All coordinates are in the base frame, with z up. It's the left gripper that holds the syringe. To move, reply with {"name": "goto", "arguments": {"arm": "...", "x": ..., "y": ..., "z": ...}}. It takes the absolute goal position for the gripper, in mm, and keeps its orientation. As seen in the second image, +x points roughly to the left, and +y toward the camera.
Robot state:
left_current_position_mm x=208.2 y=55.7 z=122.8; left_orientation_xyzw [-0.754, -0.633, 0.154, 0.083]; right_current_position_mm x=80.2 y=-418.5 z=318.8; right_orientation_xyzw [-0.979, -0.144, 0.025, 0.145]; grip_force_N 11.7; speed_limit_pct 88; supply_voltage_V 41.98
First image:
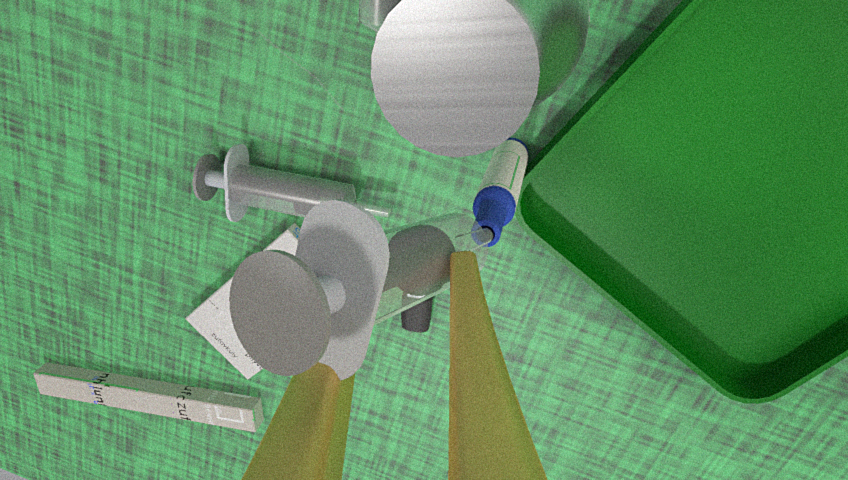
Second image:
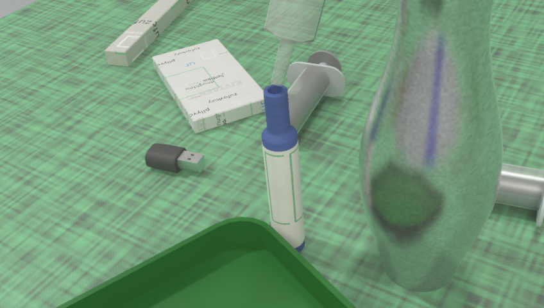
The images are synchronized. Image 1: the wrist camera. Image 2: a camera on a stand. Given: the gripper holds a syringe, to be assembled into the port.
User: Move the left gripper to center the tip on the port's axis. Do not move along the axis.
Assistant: {"name": "goto", "arguments": {"arm": "left", "x": 209.0, "y": 54.8, "z": 122.8}}

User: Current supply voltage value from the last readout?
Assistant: 41.98 V
